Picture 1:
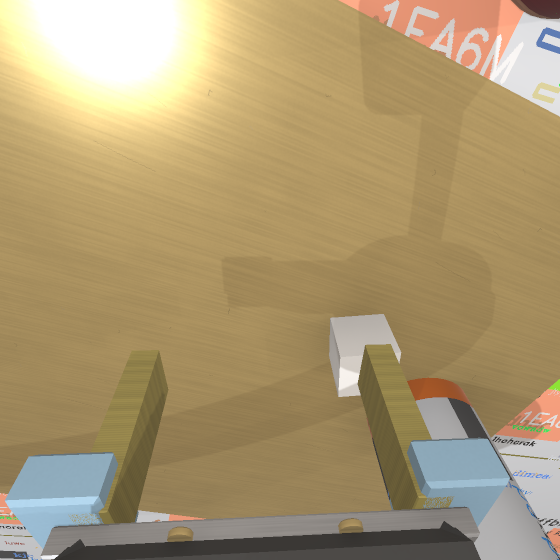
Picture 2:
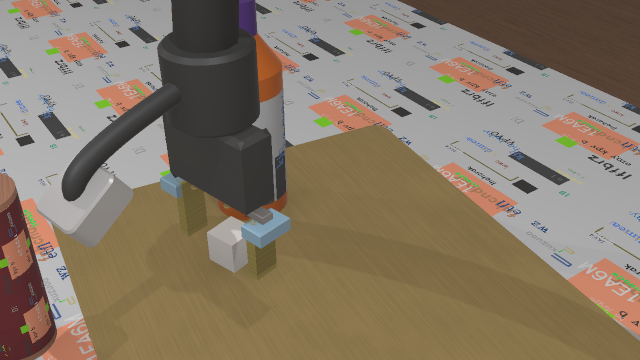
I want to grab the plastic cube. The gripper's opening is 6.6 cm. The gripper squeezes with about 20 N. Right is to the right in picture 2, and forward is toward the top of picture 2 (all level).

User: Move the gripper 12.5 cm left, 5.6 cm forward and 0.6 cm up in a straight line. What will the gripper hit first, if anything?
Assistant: Nothing
